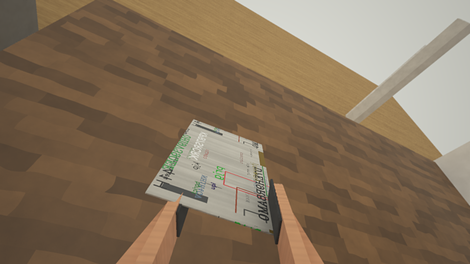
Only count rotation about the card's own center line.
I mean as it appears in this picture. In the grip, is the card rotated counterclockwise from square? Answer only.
No
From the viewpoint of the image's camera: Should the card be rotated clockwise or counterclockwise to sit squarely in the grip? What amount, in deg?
Counterclockwise, 17.3°
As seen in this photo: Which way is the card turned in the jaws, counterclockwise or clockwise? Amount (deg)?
Clockwise, 17.3°
